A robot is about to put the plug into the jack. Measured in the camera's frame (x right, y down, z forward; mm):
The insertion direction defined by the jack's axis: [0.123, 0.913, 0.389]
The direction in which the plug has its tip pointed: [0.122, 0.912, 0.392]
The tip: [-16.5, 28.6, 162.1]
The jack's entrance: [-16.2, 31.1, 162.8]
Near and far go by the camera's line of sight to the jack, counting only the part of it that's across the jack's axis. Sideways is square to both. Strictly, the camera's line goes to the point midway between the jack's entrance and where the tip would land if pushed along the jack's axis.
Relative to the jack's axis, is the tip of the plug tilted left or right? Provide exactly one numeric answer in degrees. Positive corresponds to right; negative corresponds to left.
0
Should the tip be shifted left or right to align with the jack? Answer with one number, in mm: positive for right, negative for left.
0.0
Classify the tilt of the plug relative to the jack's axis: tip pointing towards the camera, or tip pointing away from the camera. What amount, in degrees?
0°
